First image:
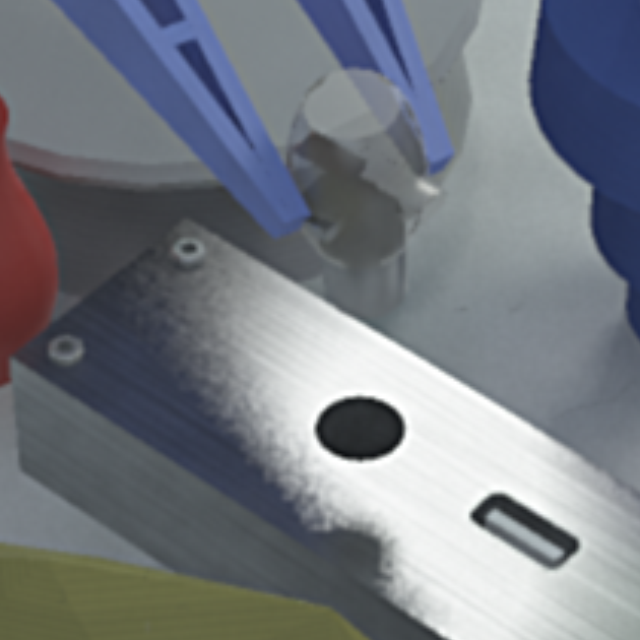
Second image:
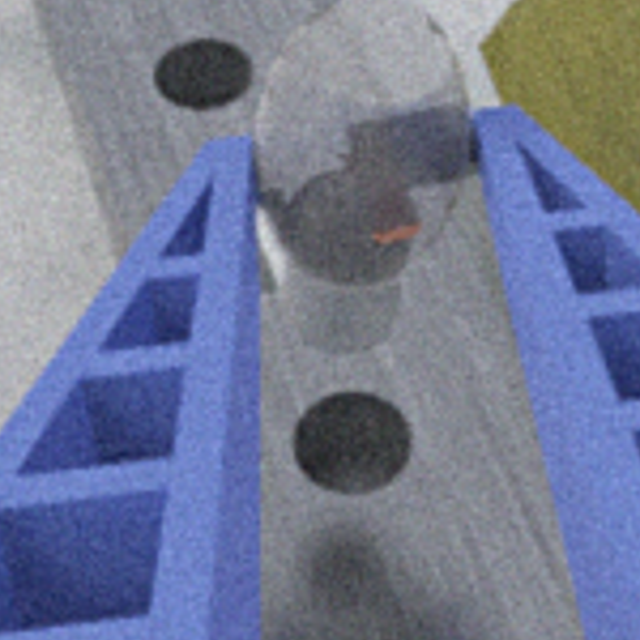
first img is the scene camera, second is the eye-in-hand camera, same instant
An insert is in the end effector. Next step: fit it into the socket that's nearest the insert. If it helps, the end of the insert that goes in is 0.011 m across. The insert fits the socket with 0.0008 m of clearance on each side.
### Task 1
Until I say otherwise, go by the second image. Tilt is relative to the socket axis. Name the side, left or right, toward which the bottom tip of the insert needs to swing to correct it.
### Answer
right
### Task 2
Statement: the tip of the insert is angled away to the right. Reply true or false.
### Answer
false
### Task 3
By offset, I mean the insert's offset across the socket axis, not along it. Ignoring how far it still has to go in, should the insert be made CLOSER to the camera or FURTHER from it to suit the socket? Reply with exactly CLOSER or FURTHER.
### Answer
FURTHER
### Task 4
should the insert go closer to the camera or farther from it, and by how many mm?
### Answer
farther from the camera, 1.0 mm
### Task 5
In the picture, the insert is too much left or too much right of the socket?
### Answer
Too much left
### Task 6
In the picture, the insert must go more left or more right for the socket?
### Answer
More right
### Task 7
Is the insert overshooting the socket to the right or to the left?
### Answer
left
